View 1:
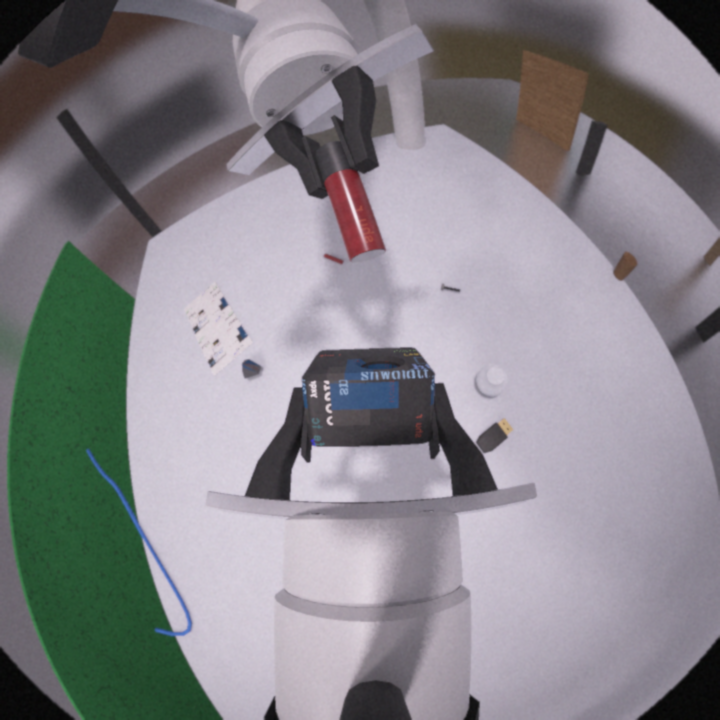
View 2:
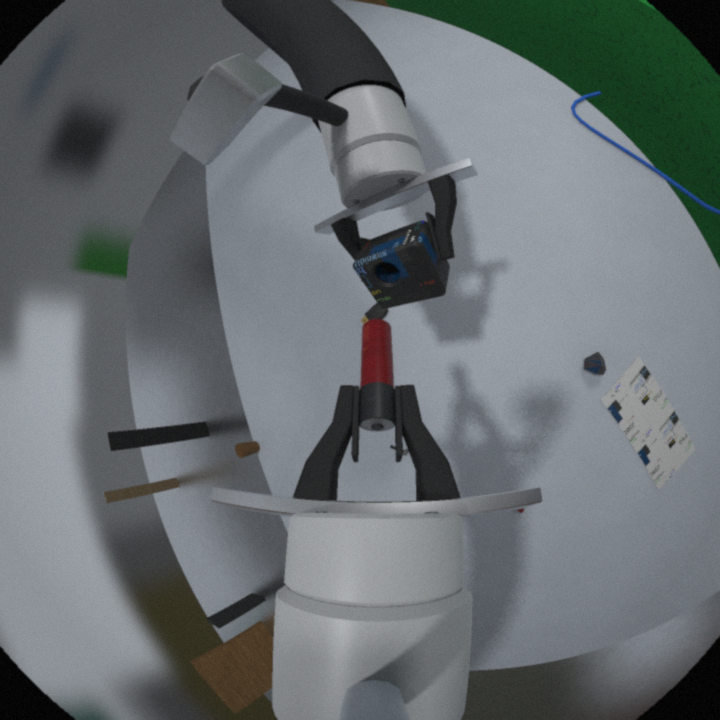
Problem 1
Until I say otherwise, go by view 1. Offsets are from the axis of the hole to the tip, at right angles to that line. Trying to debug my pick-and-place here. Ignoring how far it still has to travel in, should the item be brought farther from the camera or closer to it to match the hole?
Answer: Closer

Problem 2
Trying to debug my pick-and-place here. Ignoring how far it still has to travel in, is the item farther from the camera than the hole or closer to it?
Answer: Farther

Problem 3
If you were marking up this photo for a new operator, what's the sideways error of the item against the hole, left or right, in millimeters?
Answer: Left, 3.3 mm

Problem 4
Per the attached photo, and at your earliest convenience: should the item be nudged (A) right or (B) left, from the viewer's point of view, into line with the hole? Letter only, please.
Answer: A

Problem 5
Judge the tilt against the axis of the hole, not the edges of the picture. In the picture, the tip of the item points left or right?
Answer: right

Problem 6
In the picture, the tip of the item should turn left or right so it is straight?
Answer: left

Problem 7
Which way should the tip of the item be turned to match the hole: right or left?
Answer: Left

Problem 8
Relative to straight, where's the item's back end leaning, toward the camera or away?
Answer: It's leaning away from the camera.

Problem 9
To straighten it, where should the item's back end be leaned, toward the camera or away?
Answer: It should be leaned toward the camera.

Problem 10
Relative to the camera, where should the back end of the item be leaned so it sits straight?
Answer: Toward the camera
